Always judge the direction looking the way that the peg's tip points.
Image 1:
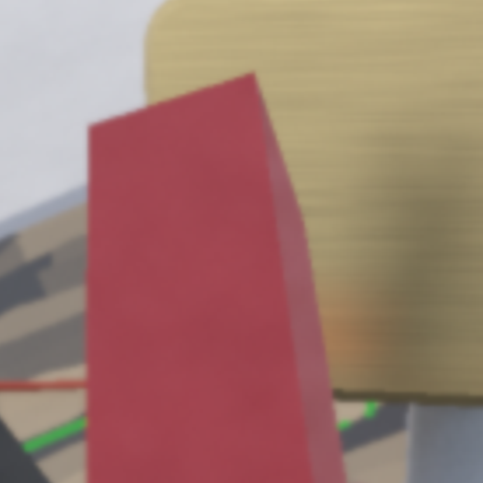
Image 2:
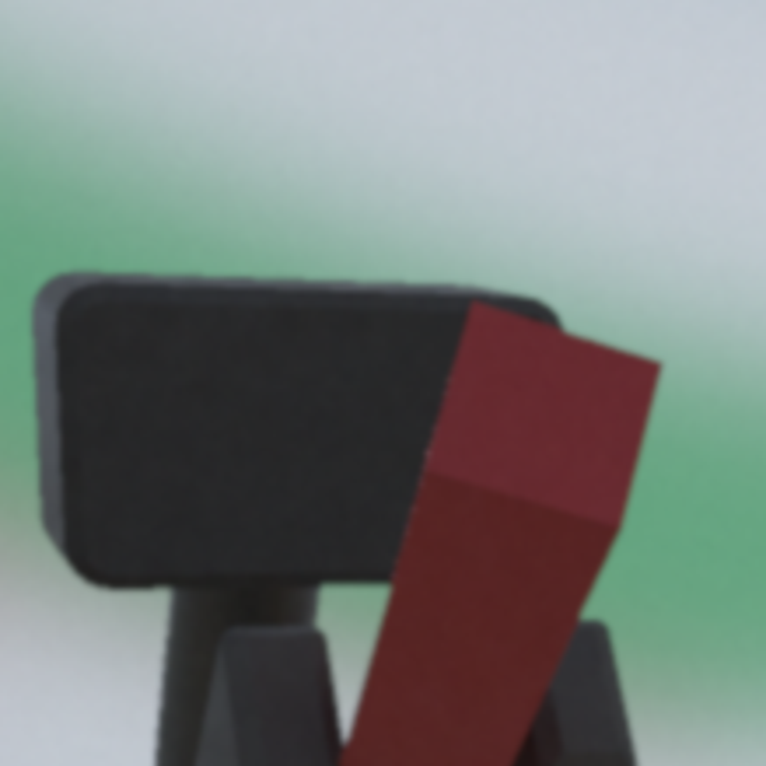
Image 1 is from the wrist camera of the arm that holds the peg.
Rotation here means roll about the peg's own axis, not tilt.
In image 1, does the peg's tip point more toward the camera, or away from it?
Away
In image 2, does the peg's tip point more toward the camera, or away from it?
Toward
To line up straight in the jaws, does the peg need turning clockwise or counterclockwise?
Clockwise
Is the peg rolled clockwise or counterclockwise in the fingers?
Counterclockwise
